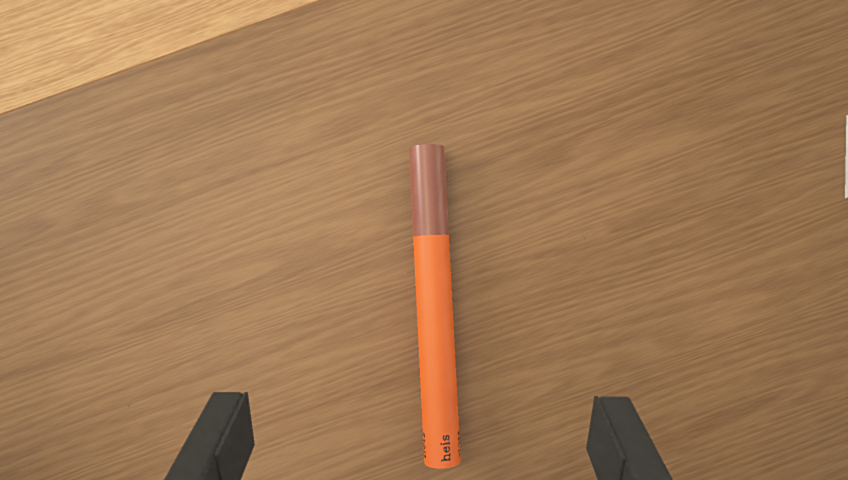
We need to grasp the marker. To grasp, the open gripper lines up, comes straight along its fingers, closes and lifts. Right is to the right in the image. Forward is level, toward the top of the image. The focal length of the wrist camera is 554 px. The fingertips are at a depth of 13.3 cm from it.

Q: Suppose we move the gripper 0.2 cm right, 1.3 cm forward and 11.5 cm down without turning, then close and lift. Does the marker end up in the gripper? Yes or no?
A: Yes

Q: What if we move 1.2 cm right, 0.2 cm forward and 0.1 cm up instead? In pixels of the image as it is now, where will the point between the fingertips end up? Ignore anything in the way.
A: [471, 414]

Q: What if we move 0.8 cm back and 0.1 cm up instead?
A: [420, 456]

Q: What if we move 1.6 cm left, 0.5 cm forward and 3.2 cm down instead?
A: [366, 374]

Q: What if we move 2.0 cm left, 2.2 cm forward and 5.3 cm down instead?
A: [363, 310]

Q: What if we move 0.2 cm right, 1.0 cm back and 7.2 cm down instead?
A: [425, 393]

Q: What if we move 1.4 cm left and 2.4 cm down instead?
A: [370, 397]

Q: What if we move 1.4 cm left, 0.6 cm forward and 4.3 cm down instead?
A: [375, 363]

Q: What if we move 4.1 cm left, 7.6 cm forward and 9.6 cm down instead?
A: [323, 172]
